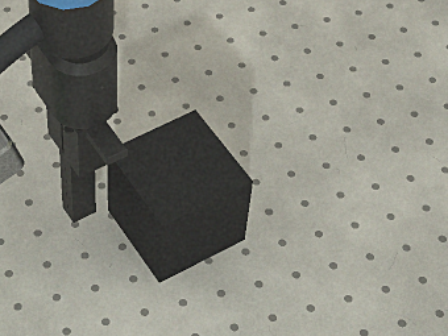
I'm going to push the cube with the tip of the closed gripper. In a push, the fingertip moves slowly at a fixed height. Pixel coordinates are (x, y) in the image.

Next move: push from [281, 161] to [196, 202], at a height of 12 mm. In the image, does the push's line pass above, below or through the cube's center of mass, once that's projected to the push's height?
Through it

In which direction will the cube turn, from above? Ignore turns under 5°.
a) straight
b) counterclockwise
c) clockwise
a
